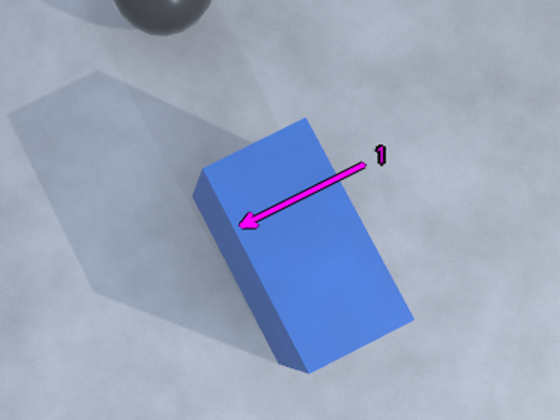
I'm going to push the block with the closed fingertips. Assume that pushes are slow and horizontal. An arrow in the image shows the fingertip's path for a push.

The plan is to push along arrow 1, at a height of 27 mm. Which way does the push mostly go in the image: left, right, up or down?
left

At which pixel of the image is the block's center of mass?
(291, 251)

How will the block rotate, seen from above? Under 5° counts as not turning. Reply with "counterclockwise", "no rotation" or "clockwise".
counterclockwise
